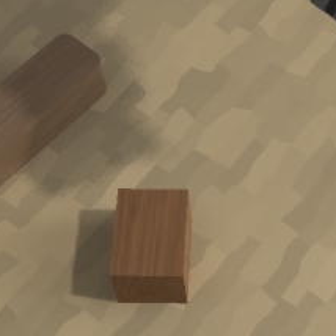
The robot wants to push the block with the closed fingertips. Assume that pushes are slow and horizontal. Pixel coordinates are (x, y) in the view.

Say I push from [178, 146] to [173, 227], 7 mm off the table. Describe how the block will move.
It slides, and turns clockwise by about 20° (seen from above).

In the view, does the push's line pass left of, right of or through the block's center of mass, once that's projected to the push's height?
Right of it

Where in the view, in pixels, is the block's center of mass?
[153, 246]

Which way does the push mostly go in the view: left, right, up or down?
down
